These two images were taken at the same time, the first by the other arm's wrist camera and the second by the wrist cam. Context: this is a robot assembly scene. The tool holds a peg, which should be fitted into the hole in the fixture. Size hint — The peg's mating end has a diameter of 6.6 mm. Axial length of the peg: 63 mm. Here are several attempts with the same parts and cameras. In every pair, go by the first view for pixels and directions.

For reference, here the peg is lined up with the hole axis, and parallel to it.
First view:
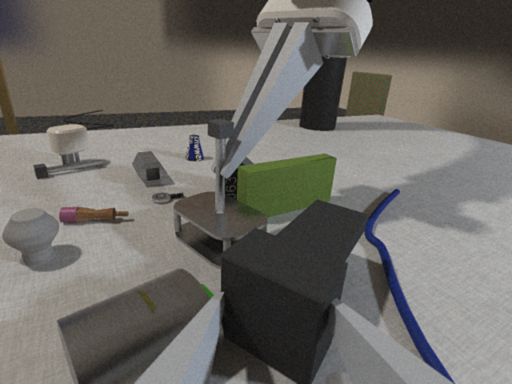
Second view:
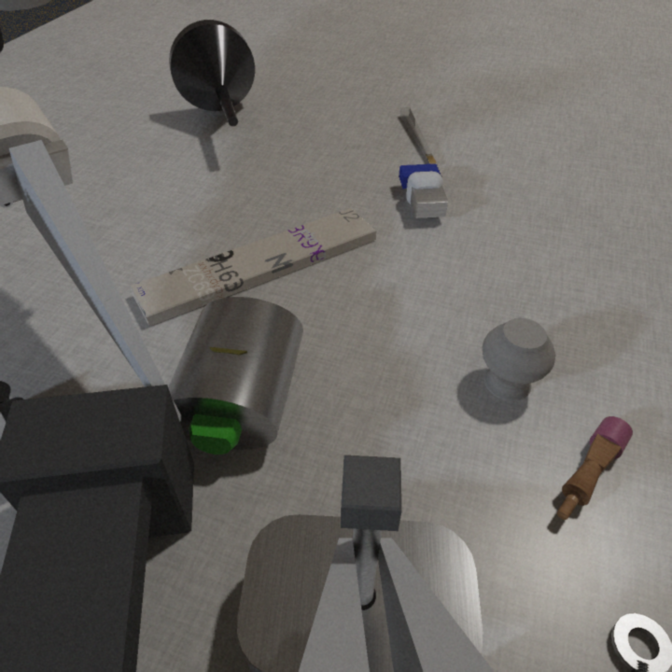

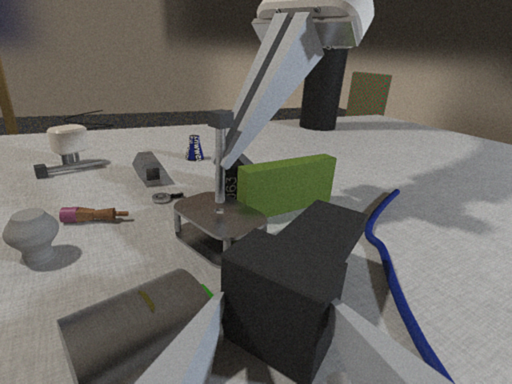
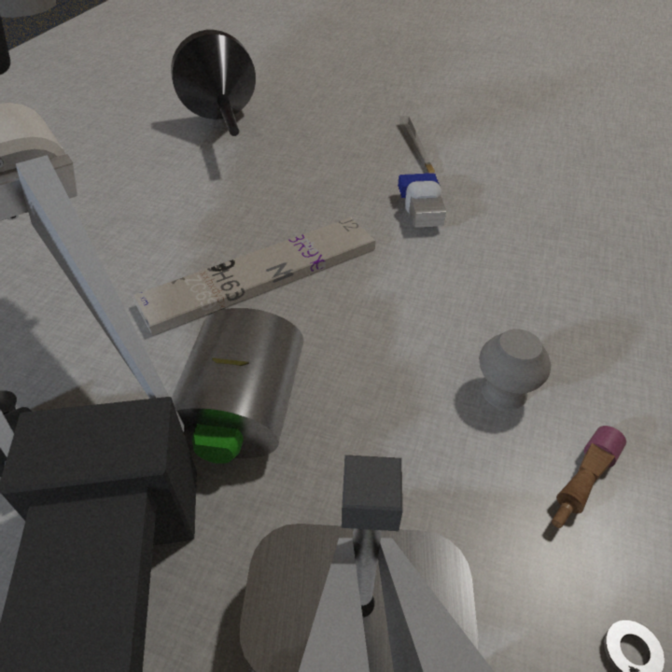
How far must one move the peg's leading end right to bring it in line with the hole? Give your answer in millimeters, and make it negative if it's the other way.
0
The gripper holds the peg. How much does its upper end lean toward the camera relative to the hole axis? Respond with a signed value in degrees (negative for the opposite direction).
0
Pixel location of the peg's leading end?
x=219, y=201
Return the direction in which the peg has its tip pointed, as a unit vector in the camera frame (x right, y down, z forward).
[-0.05, 0.92, 0.38]

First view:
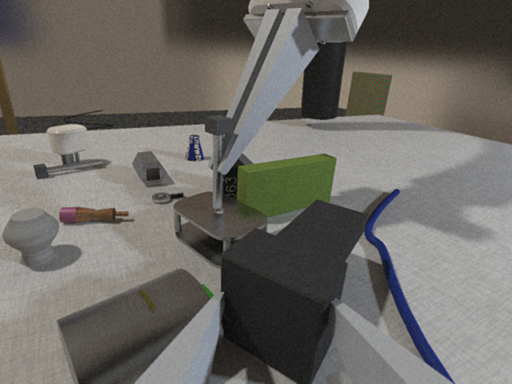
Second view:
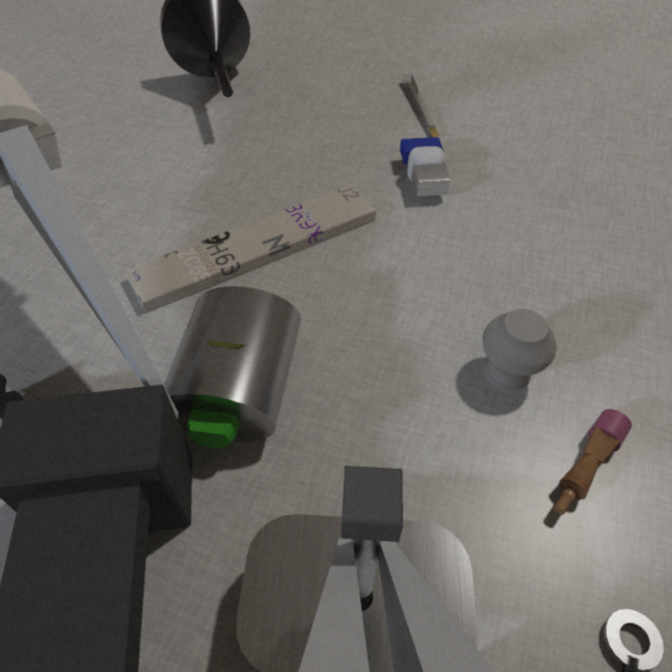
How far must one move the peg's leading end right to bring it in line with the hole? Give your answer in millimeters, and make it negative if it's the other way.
+2
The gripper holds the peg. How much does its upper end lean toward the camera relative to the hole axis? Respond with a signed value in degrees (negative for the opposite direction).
0
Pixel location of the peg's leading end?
x=217, y=206
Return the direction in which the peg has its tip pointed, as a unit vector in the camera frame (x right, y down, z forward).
[-0.06, 0.92, 0.38]

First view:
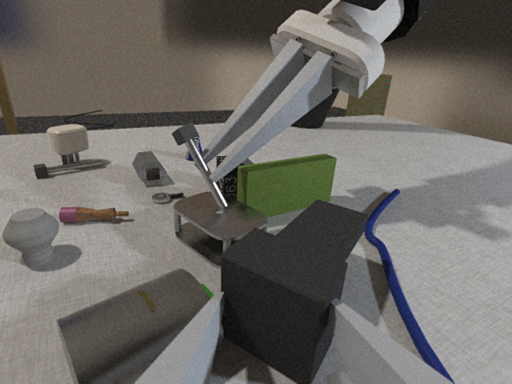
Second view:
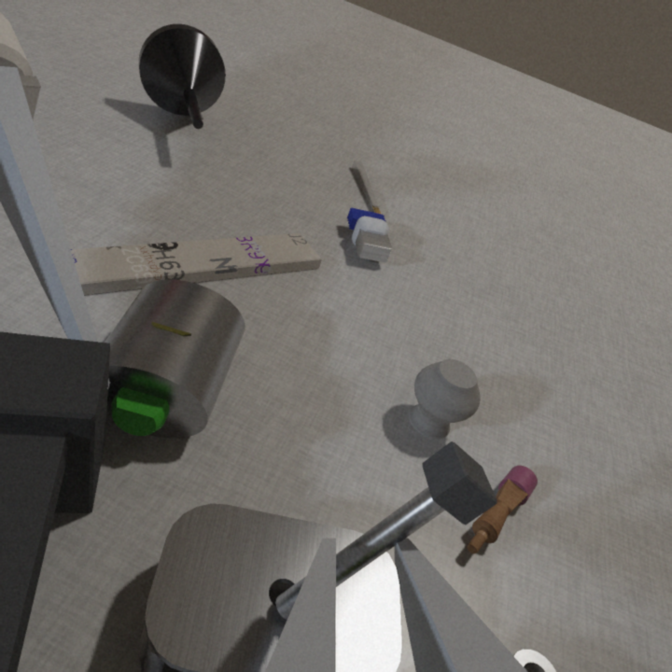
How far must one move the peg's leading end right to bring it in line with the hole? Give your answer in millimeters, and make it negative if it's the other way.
-3
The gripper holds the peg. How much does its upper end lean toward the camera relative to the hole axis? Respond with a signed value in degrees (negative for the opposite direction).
-15
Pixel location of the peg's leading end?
x=224, y=206
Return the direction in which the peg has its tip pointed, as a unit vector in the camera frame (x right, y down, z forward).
[0.45, 0.88, 0.16]
